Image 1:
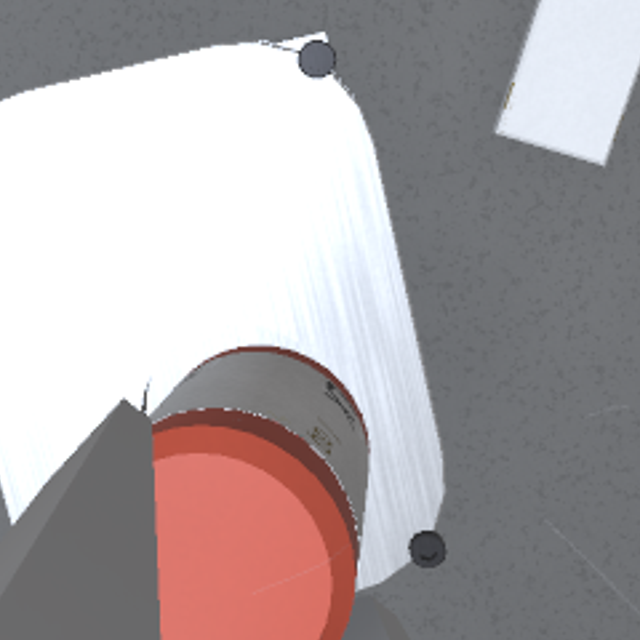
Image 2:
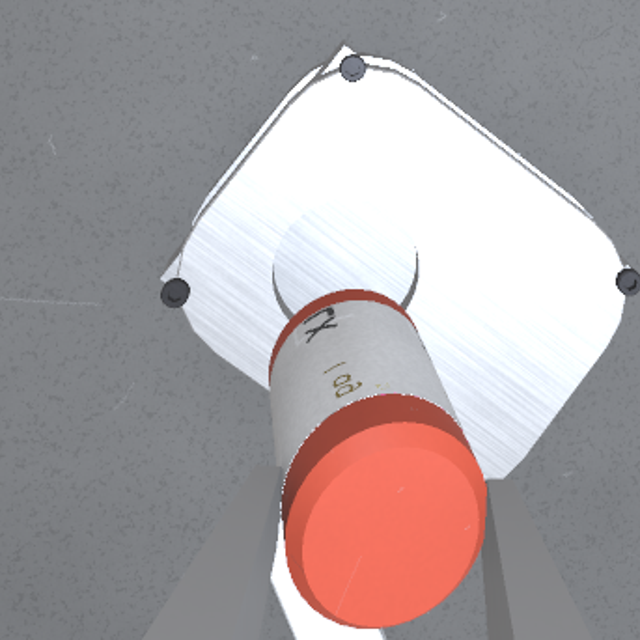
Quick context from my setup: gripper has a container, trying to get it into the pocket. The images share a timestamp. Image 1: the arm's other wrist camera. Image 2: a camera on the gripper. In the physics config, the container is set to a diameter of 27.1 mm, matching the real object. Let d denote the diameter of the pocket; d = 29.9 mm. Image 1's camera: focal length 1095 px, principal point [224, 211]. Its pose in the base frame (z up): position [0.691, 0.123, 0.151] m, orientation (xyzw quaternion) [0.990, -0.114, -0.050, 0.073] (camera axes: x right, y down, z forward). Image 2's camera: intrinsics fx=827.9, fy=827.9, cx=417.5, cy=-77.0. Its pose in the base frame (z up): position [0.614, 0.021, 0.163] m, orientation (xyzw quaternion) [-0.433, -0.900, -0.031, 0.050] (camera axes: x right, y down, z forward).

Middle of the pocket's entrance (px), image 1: [240, 421]
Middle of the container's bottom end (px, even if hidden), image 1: [264, 446]
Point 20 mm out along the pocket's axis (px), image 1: [229, 473]
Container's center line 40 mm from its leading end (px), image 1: [208, 568]
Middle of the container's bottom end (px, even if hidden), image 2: [345, 359]
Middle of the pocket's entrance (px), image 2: [346, 271]
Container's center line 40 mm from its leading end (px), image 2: [389, 523]
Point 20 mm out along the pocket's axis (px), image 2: [349, 319]
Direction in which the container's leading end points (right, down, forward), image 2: [-0.23, -0.02, 0.97]
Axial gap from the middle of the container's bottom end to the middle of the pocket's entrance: 22 mm
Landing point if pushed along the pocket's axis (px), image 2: [342, 302]
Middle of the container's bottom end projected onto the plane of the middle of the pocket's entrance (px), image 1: [271, 392]
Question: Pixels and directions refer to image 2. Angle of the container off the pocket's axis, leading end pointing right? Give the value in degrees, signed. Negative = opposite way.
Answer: -7
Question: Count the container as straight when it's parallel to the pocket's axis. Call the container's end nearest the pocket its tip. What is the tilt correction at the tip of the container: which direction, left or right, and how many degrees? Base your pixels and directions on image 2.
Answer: Right, 7°
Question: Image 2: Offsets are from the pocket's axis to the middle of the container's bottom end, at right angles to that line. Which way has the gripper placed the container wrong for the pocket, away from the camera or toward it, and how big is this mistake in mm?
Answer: Away from the camera, 6 mm.
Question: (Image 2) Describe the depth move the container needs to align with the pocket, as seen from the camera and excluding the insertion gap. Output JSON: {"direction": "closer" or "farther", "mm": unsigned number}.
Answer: {"direction": "closer", "mm": 6}
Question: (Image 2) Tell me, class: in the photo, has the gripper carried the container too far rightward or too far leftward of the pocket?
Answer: It has carried it too far leftward.
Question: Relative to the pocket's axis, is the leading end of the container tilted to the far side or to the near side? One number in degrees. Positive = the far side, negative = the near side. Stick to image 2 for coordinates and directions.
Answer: -1
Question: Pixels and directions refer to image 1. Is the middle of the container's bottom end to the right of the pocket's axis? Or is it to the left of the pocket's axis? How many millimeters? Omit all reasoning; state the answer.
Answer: Right, 4 mm
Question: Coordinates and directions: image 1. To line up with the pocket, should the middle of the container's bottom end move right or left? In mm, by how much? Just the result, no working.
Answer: Left, 4 mm
